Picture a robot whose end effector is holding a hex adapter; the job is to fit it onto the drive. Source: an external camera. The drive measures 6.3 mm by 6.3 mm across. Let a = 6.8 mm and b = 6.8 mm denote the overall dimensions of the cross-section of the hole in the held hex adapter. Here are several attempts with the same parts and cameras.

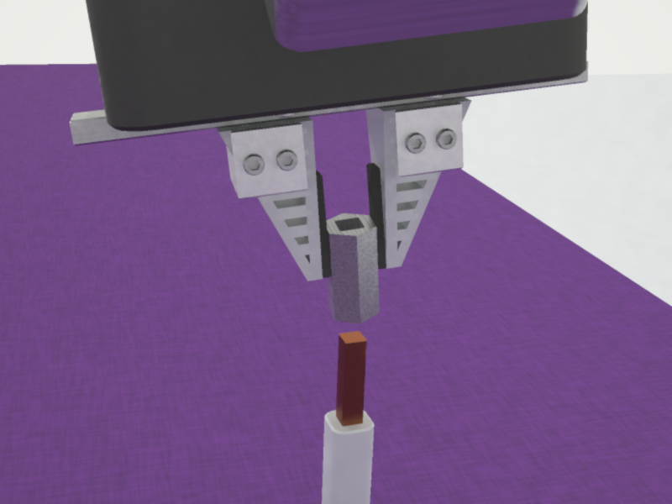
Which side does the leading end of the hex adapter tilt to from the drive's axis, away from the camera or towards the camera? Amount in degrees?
away, 7 deg
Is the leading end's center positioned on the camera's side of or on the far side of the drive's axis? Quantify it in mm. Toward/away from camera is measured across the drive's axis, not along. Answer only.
0 mm
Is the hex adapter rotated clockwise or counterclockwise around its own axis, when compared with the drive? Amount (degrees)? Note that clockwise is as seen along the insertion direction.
clockwise, 5 deg
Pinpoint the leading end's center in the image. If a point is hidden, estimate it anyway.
[353, 310]
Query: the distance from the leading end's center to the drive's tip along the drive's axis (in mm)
8 mm

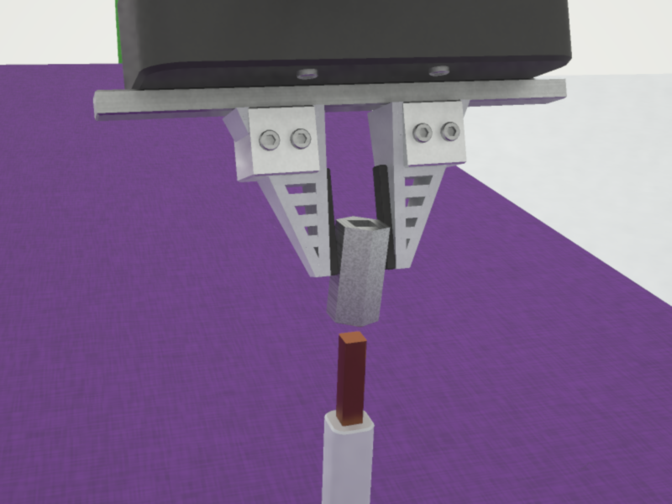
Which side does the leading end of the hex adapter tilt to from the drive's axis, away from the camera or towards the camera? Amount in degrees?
towards, 5 deg
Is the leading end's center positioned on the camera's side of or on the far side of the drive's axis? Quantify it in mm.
camera's side, 4 mm
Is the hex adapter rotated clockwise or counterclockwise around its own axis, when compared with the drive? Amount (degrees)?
0 deg
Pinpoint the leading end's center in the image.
[352, 317]
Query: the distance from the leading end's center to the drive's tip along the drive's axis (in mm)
8 mm

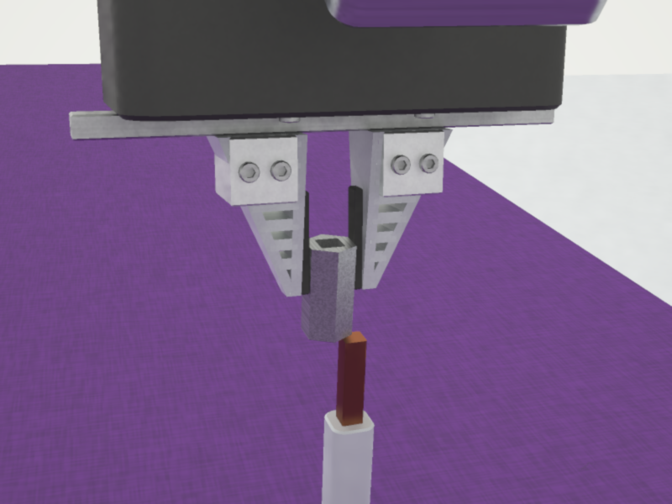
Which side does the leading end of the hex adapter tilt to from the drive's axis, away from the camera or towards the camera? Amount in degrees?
0 deg
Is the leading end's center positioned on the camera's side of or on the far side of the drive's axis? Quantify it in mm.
far side, 1 mm
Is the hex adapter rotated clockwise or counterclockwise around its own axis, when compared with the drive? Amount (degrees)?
0 deg
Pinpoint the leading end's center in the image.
[326, 332]
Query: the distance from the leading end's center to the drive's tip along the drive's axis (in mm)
1 mm

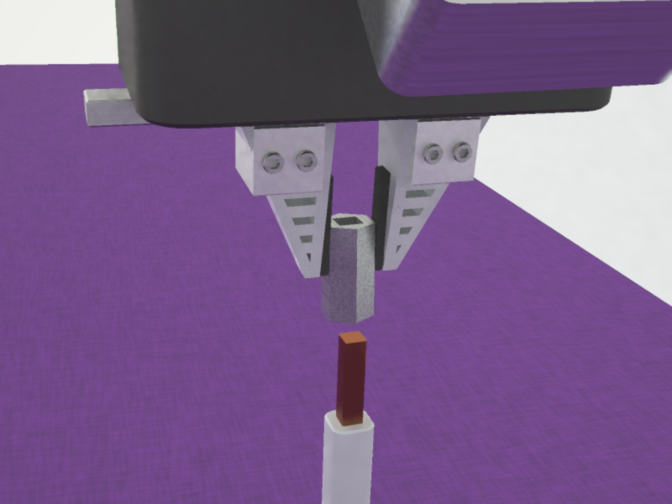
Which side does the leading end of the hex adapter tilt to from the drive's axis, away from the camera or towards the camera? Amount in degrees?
towards, 1 deg
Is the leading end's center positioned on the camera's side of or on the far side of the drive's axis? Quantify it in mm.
camera's side, 2 mm
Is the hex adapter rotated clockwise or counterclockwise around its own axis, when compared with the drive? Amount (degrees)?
clockwise, 1 deg
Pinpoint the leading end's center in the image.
[347, 313]
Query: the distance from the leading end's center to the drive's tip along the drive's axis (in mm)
8 mm

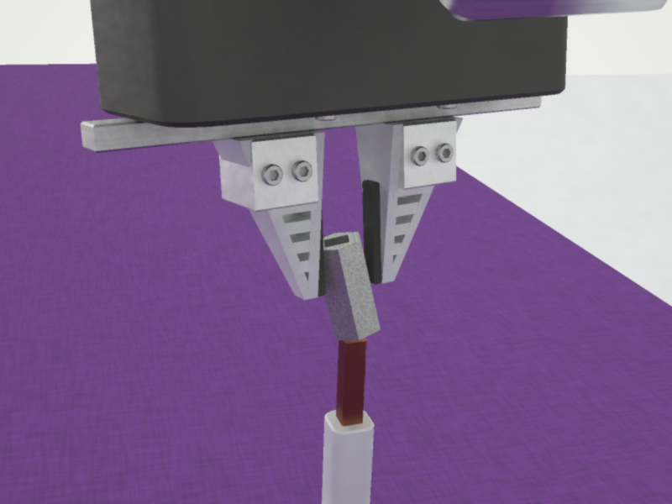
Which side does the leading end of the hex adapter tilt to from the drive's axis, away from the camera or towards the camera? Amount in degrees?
towards, 1 deg
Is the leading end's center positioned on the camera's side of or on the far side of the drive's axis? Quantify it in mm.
camera's side, 2 mm
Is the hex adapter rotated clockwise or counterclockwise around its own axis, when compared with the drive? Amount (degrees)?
clockwise, 15 deg
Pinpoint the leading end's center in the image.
[357, 330]
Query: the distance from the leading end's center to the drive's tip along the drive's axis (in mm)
3 mm

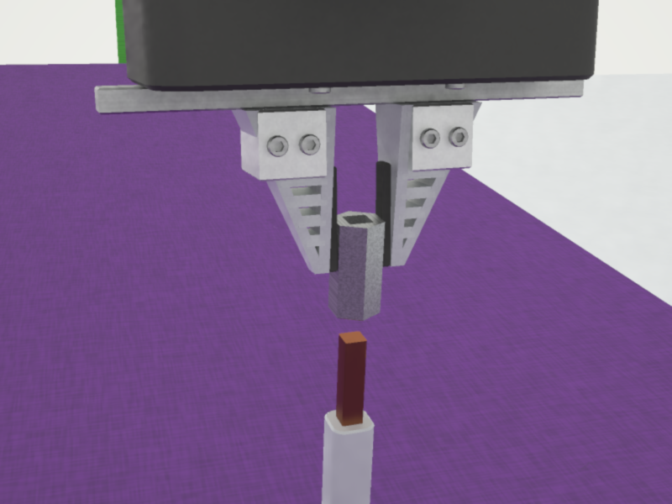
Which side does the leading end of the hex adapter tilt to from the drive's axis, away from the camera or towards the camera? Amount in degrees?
0 deg
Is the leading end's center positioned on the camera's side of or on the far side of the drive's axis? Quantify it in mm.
0 mm
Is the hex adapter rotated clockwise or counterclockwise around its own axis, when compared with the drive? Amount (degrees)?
0 deg
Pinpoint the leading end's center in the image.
[353, 310]
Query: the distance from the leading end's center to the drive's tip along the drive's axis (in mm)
8 mm

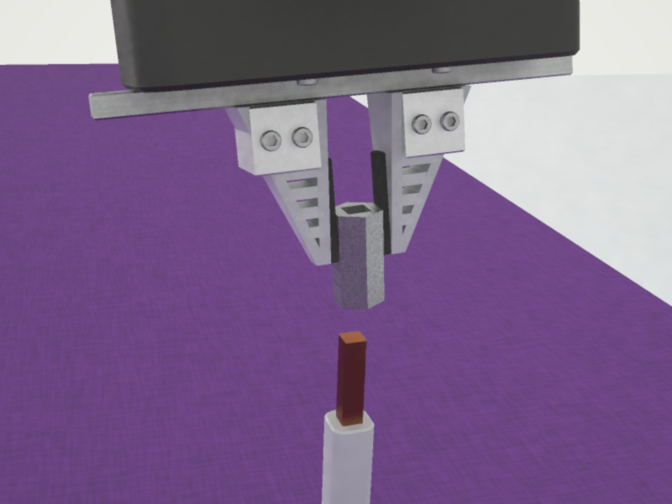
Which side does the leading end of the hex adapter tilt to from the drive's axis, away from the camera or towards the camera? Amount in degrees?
0 deg
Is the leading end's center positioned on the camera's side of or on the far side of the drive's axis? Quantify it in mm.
far side, 3 mm
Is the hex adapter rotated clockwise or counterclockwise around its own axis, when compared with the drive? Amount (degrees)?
0 deg
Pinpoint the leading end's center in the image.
[358, 300]
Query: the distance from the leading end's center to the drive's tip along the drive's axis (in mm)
10 mm

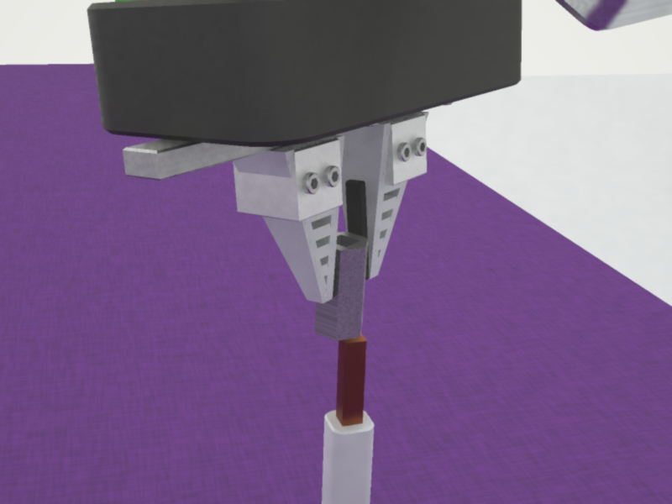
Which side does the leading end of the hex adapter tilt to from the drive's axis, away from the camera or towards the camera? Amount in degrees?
away, 1 deg
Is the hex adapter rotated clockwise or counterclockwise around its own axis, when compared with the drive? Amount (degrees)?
counterclockwise, 34 deg
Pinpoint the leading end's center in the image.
[338, 329]
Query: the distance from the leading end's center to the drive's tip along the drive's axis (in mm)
2 mm
